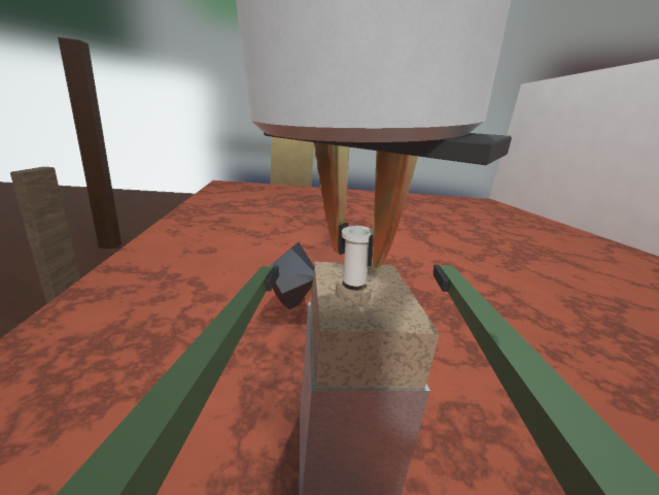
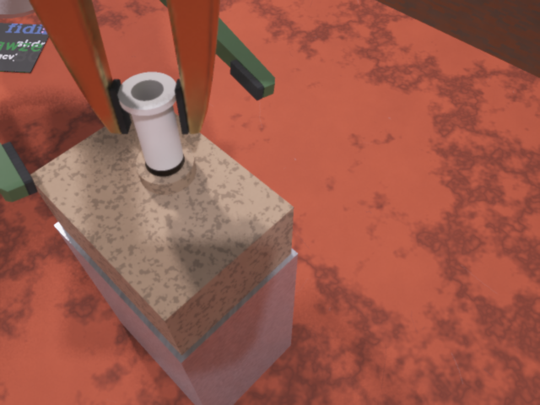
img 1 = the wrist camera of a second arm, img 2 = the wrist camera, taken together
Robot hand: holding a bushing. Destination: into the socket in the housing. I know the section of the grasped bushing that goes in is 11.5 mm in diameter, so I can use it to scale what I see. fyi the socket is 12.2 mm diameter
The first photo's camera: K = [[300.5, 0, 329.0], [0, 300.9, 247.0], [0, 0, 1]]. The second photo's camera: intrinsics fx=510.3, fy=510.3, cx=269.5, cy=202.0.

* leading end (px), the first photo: [354, 279]
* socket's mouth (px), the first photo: [354, 284]
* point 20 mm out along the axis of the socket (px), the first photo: [359, 246]
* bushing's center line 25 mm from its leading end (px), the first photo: [358, 232]
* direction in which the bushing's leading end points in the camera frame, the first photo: [-0.04, 0.91, 0.42]
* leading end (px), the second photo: [164, 156]
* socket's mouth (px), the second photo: [165, 161]
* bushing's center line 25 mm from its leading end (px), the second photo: [147, 90]
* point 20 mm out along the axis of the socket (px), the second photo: [151, 115]
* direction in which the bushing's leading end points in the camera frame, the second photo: [0.01, 0.62, 0.78]
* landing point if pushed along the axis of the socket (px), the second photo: [165, 161]
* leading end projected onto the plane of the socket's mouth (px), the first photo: [354, 284]

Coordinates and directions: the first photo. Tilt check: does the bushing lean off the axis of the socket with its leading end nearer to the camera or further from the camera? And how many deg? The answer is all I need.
further, 4°

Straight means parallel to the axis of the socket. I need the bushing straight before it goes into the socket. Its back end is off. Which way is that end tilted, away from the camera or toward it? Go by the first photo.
Toward the camera.

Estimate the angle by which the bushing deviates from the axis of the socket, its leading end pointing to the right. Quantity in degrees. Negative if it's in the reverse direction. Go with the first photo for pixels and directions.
+2

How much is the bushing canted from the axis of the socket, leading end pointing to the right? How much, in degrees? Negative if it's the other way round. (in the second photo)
-1
